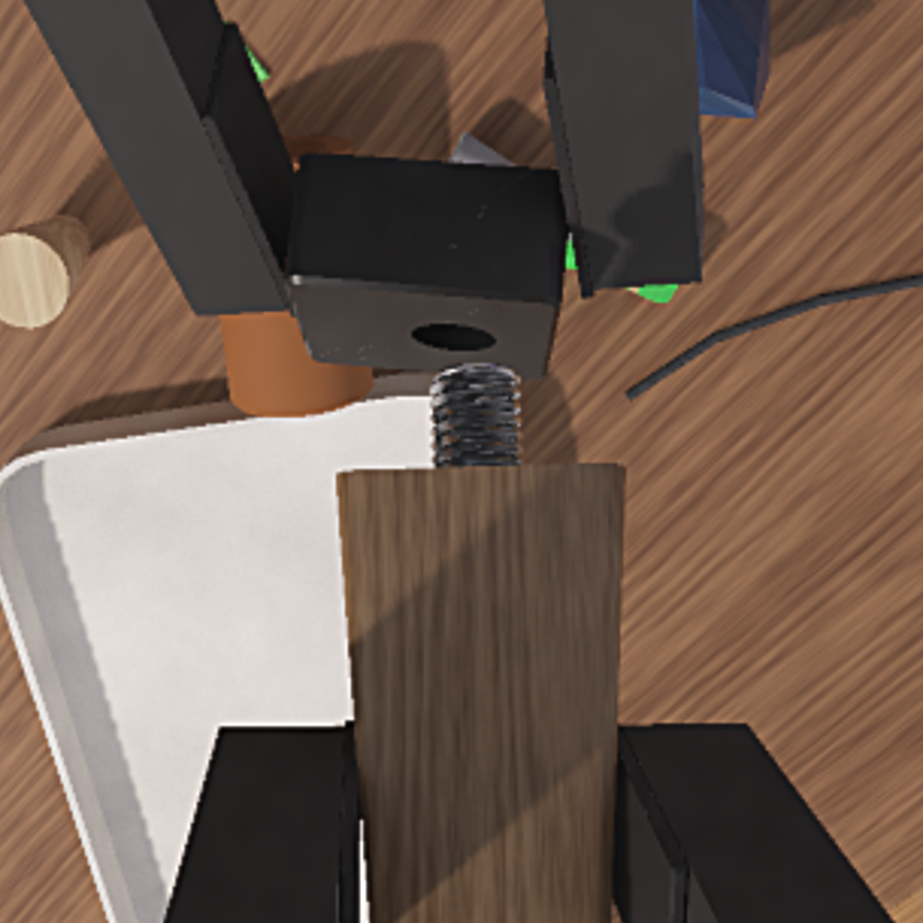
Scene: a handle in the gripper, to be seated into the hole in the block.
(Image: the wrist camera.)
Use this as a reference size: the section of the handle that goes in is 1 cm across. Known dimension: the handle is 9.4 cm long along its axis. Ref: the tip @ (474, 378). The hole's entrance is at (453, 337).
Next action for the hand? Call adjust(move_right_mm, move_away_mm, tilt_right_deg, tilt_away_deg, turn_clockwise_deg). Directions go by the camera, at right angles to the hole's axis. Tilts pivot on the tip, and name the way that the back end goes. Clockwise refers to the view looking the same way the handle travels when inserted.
adjust(-2.9, 25.1, -7, 4, 0)
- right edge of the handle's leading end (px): (518, 377)
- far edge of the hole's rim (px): (452, 350)
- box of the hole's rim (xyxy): [411, 323, 495, 351]
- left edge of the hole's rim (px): (411, 334)
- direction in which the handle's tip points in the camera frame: [0.00, -0.98, 0.20]
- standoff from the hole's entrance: 12.4 mm
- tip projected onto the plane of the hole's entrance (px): (485, 269)
